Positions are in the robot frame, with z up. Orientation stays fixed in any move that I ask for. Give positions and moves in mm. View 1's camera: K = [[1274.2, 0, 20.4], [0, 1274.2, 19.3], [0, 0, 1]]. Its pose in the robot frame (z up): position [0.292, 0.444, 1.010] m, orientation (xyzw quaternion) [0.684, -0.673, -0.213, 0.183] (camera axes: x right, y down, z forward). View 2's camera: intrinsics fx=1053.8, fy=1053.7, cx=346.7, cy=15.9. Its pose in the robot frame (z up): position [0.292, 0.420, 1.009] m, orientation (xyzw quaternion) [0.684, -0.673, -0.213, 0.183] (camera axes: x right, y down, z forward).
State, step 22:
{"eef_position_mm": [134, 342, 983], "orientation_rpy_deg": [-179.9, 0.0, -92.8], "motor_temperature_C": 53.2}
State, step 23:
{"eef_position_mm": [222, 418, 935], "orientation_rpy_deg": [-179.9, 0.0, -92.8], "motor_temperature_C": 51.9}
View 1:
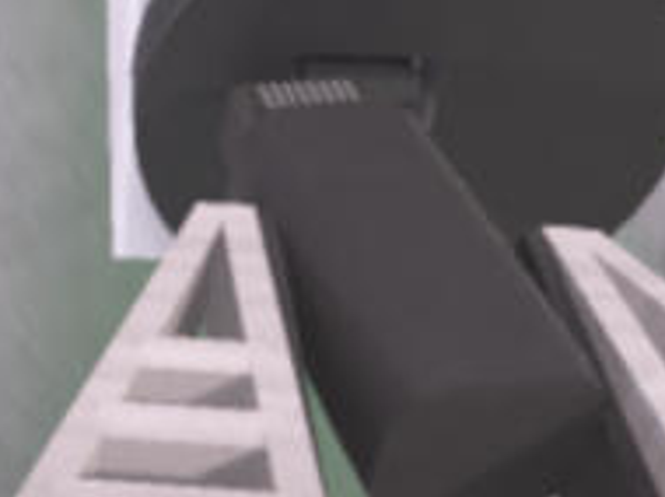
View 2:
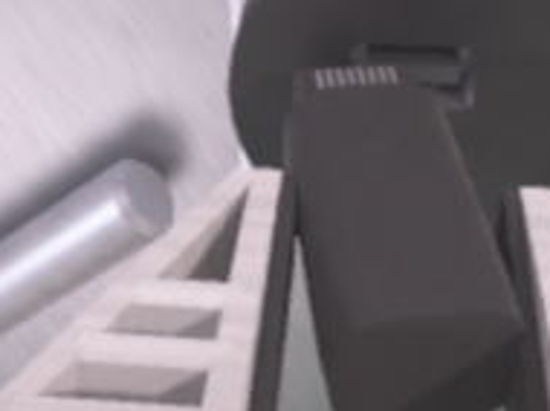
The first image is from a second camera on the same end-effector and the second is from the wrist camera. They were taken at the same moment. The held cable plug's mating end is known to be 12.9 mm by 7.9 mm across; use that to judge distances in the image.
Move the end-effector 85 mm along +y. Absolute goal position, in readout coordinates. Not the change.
[222, 503, 935]
